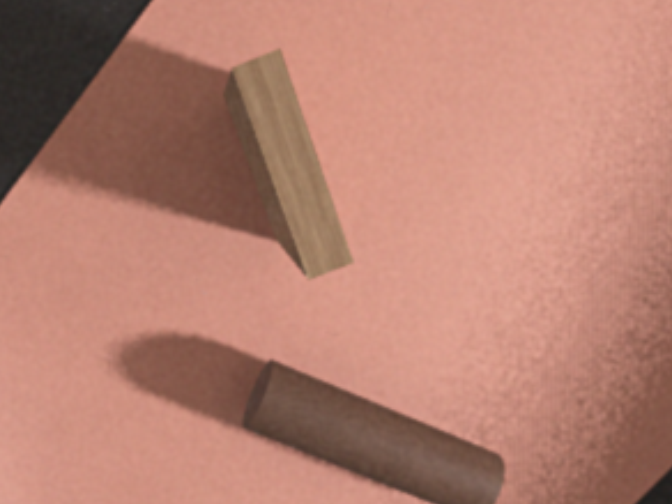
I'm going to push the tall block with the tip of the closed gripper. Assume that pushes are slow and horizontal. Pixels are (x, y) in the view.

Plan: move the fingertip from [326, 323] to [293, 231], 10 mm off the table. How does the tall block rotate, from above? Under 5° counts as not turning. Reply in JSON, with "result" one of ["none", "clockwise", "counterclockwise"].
{"result": "none"}
